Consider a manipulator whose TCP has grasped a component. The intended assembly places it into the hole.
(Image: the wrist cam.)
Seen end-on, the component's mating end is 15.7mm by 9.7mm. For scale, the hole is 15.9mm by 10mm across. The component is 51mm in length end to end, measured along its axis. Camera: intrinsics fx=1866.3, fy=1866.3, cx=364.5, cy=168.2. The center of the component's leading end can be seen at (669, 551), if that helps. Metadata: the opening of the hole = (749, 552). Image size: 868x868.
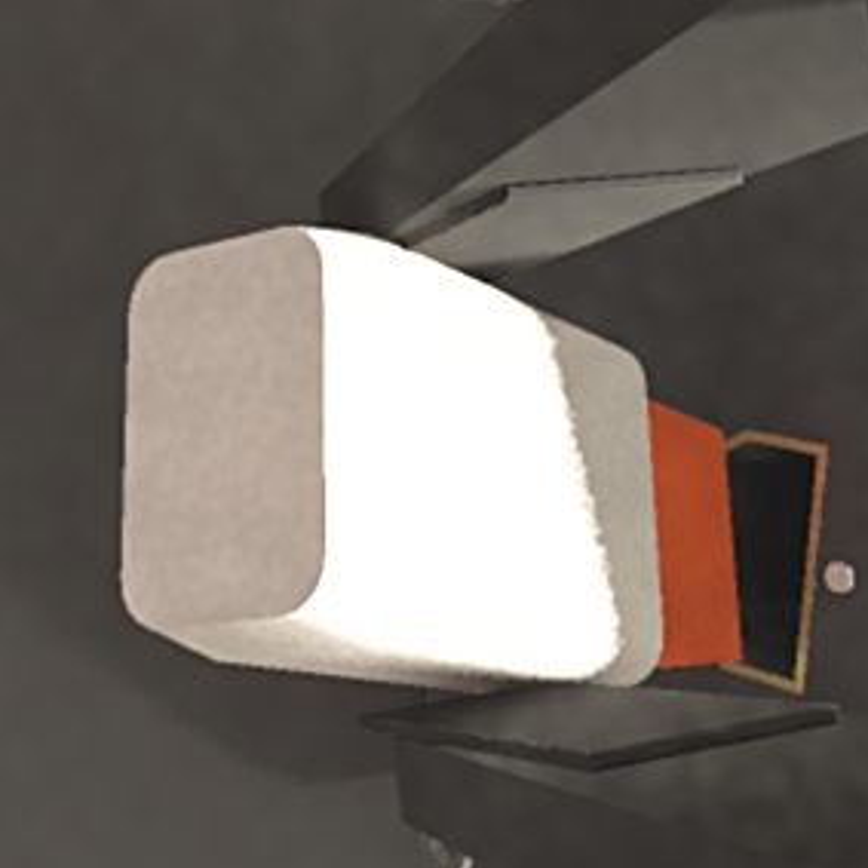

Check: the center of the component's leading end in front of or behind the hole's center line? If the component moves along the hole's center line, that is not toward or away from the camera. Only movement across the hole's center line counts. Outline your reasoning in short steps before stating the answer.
Leading end at (669, 551), hole at (749, 552)
Gap along the axis ≈ 6.7 mm
Pushed straight in, it lands at (728, 546)
Its miss has a component of 19.8 px away from the viewer
Scale that way ≈ 11.17 px/mm
Offset = 19.8 / 11.17 = 1.8 mm
=> Behind

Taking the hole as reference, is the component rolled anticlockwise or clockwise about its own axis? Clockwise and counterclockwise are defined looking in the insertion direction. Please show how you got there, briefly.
Across its leading end, its midline runs from (661, 440) to (677, 666)
Matched to the hole, that would run from (693, 441) to (644, 662)
So it's rolled about 18° anticlockwise
=> Anticlockwise

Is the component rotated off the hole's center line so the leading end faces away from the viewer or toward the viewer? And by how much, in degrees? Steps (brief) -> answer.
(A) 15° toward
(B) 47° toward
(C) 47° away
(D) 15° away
Leading end at (669, 551)
50 mm back along its center line: (229, 427)
If it were straight, that would be at (58, 598)
The difference has a component of 143.8 px toward the viewer
At about 11.34 px/mm, that's 143.8 / 11.34 = 12.7 mm
Its back end leans asin(12.7 / 50) = 15° that way, so its leading end points away from the viewer
=> D
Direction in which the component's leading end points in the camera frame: [0.56, 0.28, 0.78]
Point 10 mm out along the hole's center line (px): (659, 560)
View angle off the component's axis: 26°
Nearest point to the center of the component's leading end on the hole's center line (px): (690, 557)
